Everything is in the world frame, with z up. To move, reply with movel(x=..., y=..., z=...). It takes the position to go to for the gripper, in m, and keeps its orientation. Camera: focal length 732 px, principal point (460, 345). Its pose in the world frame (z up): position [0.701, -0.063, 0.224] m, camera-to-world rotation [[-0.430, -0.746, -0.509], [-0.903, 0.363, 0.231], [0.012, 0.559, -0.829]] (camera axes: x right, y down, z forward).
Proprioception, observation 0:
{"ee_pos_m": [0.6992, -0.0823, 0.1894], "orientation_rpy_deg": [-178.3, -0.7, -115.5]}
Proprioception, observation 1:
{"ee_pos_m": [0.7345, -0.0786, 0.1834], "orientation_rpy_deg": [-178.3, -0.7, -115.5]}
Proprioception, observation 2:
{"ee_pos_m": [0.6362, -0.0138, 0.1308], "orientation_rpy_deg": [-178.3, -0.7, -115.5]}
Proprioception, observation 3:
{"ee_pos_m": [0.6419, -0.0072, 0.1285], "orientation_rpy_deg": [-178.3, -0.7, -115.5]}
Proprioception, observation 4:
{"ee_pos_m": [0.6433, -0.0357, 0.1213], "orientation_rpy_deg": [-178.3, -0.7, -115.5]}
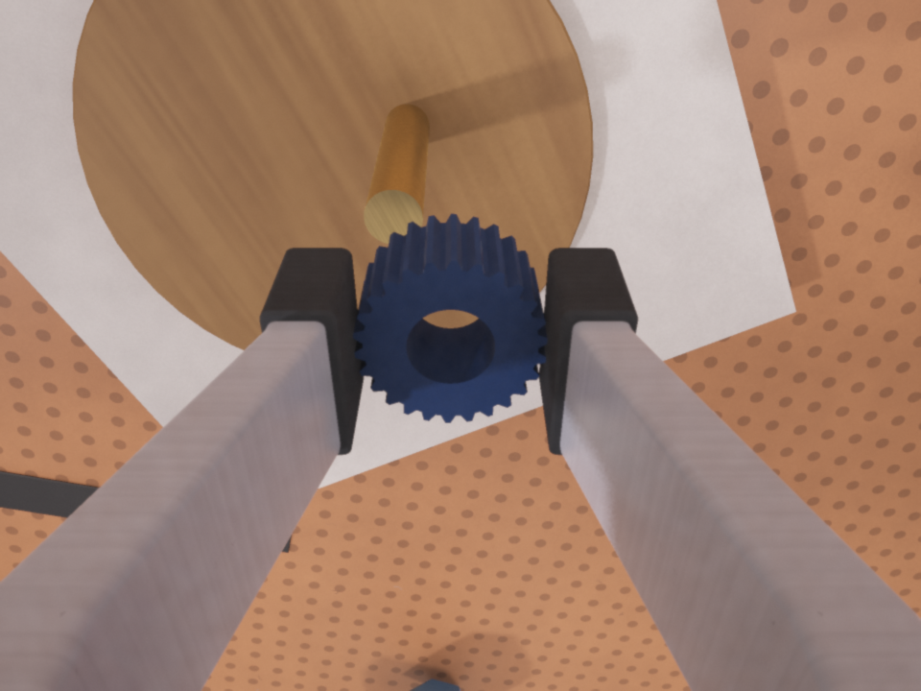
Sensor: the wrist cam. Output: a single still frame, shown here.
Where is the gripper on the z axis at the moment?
0.1213 m

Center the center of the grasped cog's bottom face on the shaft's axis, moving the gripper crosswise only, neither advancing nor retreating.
movel(x=0.6478, y=-0.0241, z=0.1213)
